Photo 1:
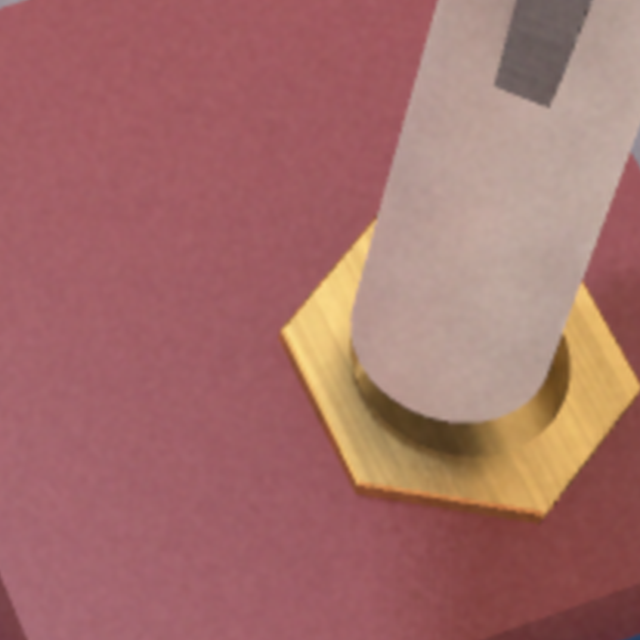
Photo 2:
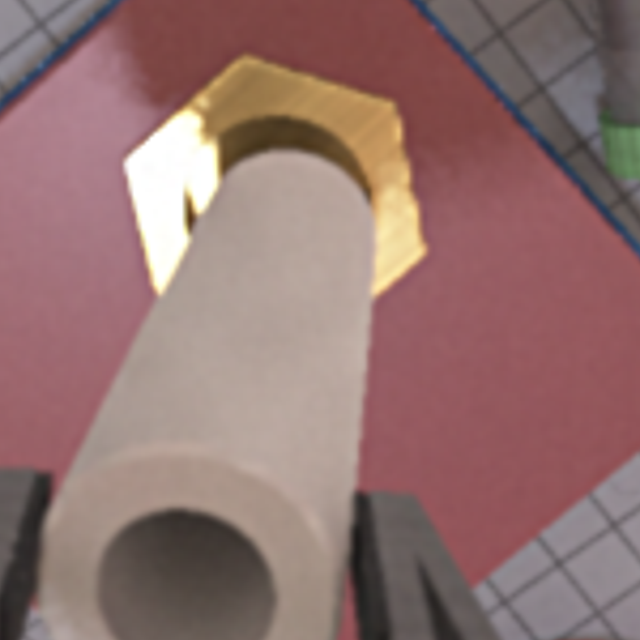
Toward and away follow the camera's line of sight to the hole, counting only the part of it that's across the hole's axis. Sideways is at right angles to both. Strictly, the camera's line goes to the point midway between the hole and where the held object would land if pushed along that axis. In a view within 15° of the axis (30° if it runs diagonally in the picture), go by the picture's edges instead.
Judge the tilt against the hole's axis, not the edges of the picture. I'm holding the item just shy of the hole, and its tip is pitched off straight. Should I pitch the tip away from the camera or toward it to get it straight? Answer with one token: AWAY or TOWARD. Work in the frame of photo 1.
AWAY
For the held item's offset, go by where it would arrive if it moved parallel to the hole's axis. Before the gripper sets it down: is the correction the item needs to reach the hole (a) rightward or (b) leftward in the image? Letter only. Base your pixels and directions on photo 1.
a
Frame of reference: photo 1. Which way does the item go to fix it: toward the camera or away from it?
Away from the camera, 1.5 mm.
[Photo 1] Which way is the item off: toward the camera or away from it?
Toward the camera, 1.5 mm.
